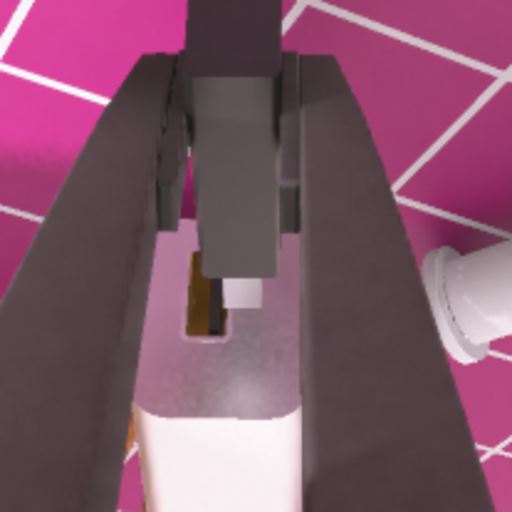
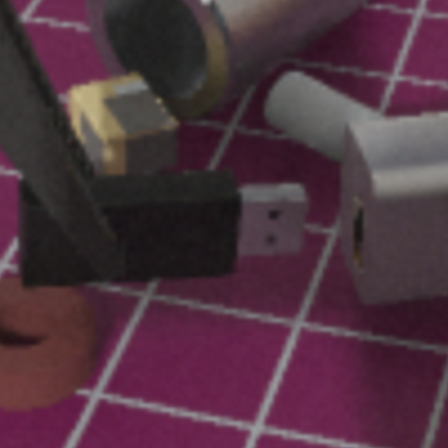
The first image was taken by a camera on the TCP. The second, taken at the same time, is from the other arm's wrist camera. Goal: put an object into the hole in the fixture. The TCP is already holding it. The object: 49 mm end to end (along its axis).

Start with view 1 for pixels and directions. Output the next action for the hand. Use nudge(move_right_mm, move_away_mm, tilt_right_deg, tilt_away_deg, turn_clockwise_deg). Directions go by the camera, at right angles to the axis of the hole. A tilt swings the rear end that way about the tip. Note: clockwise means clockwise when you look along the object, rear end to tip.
nudge(-4.5, 1.8, 1, 4, 0)
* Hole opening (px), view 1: [208, 293]
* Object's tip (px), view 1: [244, 264]
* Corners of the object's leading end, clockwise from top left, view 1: [227, 221], [263, 221], [261, 309], [223, 309]
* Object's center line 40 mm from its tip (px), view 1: [236, 59]
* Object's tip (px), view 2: [301, 218]
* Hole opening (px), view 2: [358, 235]
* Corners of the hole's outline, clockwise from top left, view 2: [356, 197], [363, 214], [359, 271], [352, 254]
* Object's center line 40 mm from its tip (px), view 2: [72, 231]
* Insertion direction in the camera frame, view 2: [0.98, -0.07, 0.18]
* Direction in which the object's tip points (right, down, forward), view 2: [0.98, -0.02, 0.22]
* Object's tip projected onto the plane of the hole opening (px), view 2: [351, 212]
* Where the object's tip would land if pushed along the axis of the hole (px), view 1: [244, 304]

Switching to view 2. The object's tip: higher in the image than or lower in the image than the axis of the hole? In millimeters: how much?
Higher, 4 mm

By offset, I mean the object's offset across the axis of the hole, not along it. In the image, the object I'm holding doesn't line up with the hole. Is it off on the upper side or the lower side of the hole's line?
upper

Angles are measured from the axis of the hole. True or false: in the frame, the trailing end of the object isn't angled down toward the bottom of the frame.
True

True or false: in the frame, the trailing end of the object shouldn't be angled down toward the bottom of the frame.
False

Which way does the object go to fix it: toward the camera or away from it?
Toward the camera, 3 mm.

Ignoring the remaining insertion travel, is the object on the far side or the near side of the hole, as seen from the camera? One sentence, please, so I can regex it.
It is on the far side.
